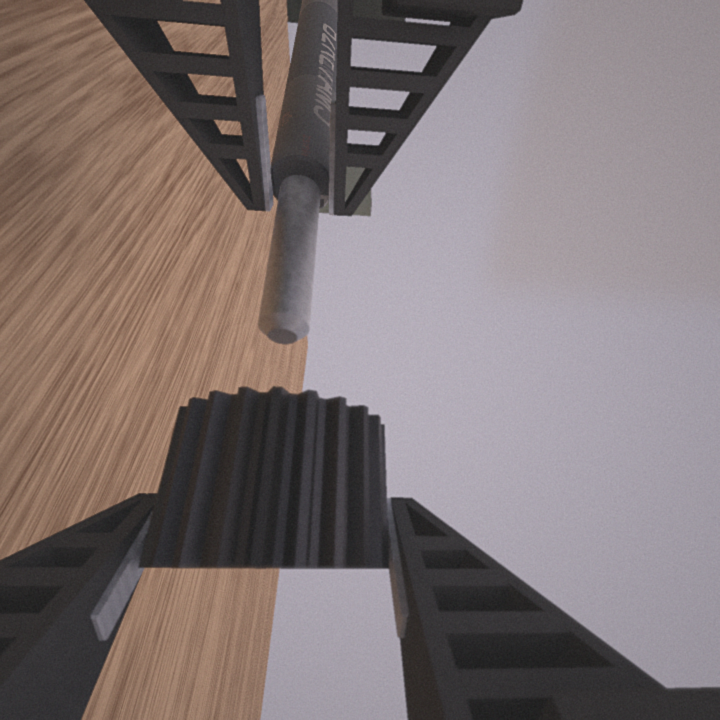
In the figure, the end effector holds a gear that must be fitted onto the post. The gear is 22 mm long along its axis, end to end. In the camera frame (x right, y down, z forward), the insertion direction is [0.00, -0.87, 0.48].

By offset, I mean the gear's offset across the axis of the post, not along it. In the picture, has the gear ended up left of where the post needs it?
No
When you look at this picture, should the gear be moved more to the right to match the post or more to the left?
left
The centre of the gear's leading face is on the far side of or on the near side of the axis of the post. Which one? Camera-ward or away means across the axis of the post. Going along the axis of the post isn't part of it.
far side
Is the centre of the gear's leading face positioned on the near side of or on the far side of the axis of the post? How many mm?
far side, 12.8 mm
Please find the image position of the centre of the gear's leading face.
(285, 428)
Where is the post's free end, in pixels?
(282, 336)
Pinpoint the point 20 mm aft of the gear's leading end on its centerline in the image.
(272, 554)
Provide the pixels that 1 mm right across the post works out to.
6.3
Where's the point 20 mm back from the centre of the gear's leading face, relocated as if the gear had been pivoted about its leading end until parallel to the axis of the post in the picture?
(272, 554)
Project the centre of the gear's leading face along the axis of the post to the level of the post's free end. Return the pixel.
(291, 372)
